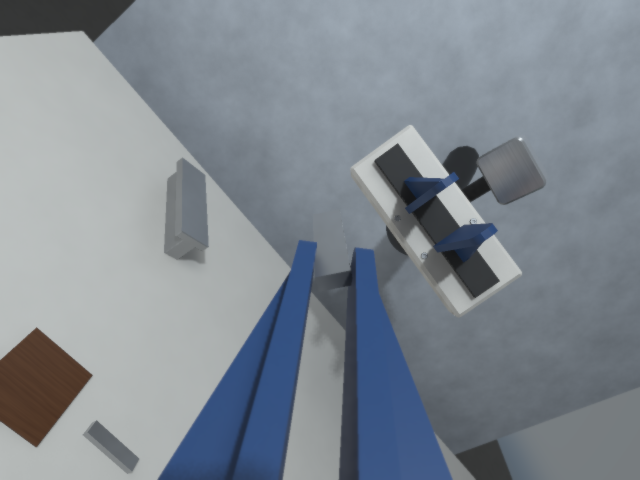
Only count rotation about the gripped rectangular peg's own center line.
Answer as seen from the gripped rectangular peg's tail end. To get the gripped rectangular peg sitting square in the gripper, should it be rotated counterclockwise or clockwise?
Clockwise
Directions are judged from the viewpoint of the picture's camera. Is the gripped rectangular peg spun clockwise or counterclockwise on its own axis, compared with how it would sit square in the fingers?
Counterclockwise
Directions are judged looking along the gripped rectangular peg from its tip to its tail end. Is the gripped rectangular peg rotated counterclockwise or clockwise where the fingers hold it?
Clockwise
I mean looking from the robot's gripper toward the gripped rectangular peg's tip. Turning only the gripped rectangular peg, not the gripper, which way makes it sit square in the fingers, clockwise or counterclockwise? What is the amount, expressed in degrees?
19° clockwise
